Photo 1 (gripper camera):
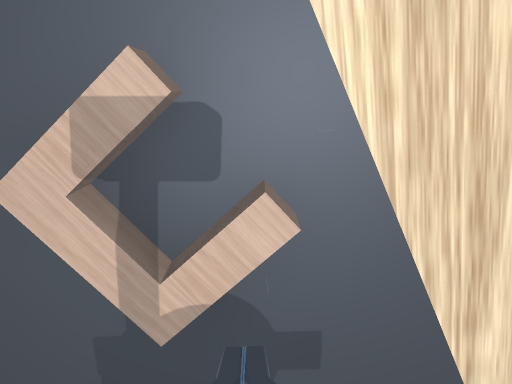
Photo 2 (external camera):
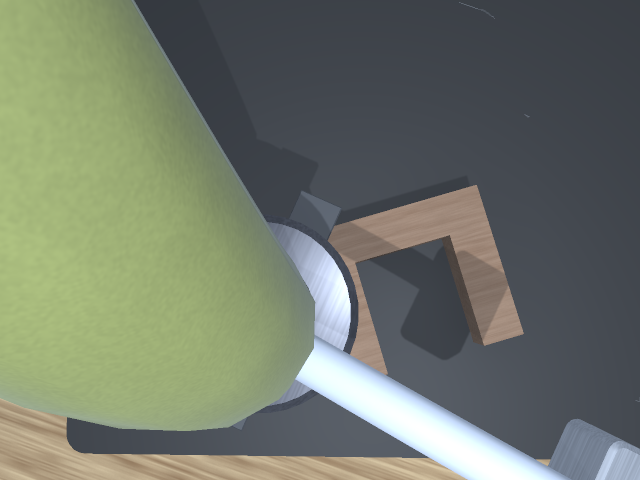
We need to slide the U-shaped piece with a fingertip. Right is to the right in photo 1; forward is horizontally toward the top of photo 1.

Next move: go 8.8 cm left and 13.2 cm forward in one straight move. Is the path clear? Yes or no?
Yes
